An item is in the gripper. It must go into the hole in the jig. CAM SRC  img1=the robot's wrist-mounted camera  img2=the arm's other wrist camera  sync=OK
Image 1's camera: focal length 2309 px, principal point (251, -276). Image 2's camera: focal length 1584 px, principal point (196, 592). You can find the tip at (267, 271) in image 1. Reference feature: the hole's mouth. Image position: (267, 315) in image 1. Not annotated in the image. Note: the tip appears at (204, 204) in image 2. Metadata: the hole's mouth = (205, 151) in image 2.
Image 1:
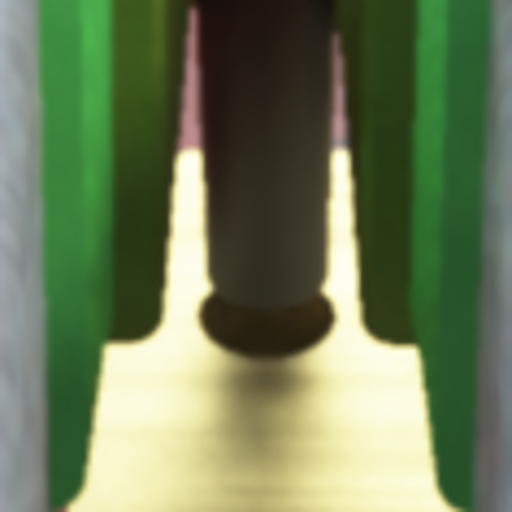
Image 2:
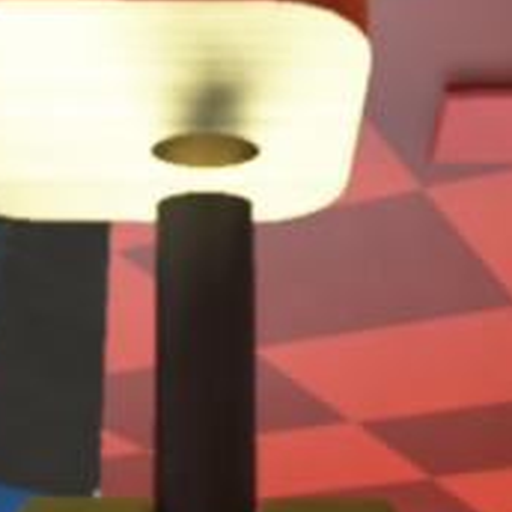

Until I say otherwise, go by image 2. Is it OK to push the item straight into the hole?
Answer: Yes. It's lined up and straight, so guide it straight in.
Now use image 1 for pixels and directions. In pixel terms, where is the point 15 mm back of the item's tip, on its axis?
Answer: (266, 127)
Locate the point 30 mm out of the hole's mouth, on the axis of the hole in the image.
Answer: (269, 17)
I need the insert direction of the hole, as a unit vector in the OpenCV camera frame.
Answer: [0.00, 0.74, 0.67]
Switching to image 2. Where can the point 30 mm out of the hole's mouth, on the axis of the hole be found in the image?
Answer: (202, 506)
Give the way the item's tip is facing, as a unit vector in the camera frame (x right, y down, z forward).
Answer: [0.00, -0.98, 0.19]
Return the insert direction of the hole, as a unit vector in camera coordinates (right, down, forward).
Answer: [0.01, -0.98, 0.19]
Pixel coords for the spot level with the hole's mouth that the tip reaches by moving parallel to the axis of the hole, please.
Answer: (205, 152)
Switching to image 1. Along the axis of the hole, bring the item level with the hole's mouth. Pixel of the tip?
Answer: (267, 312)
